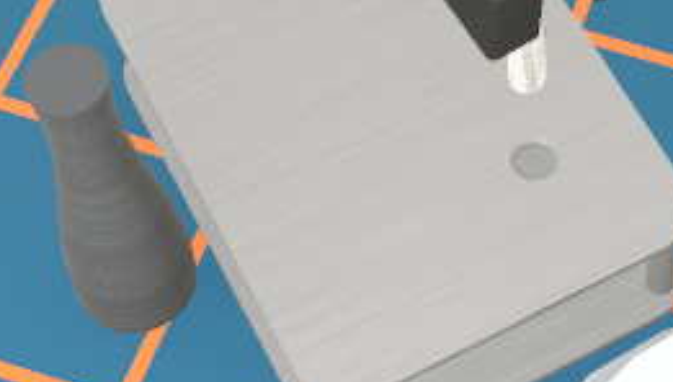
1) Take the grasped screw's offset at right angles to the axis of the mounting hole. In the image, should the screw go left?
No

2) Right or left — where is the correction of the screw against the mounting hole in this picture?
Right

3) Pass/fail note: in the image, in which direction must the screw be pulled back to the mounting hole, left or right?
Right
